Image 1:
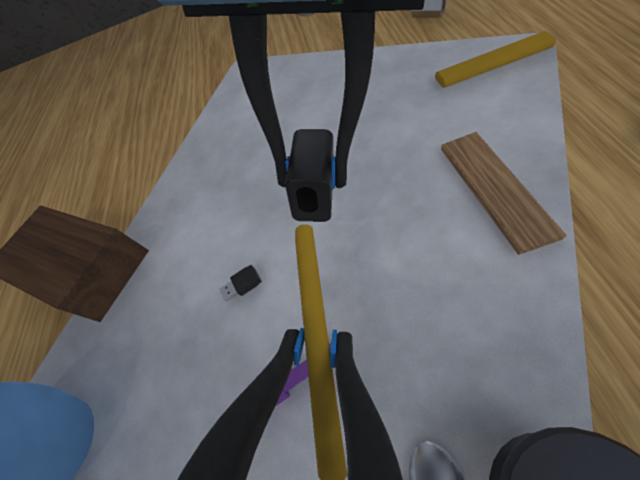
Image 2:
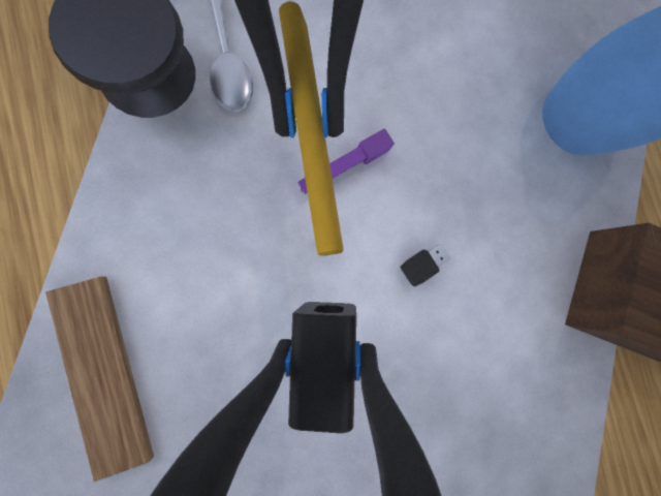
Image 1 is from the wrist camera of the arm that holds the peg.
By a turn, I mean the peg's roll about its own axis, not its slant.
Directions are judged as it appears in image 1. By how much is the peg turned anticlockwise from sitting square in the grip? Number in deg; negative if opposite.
-7
